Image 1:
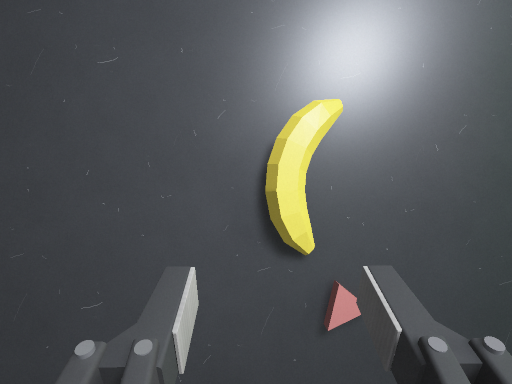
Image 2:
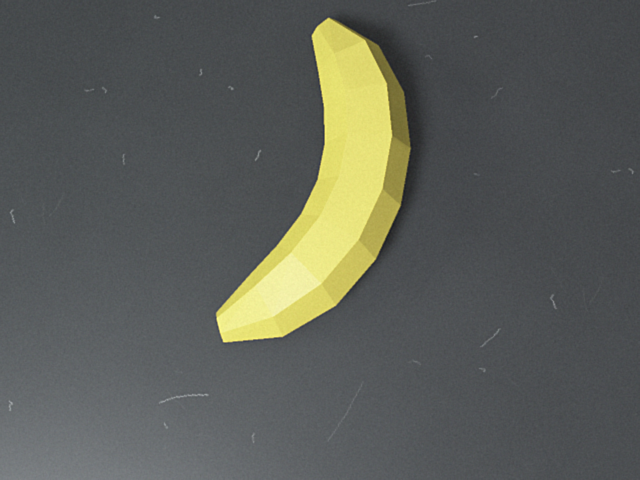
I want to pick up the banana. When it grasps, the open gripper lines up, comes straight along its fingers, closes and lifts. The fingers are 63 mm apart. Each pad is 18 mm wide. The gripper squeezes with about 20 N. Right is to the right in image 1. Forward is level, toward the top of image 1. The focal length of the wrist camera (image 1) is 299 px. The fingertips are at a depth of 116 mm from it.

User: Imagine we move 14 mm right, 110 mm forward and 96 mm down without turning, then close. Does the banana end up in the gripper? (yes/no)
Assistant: no

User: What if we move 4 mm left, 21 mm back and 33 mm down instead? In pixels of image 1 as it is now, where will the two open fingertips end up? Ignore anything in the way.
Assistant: (201, 308) and (327, 307)

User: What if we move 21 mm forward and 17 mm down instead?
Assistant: (204, 227) and (345, 226)

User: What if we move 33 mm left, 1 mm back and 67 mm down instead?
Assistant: (163, 254) and (266, 254)

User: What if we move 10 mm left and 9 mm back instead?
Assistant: (170, 309) and (333, 308)

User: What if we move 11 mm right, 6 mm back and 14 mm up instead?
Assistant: (222, 316) and (406, 315)

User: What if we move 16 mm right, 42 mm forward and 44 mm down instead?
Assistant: (241, 181) and (358, 181)
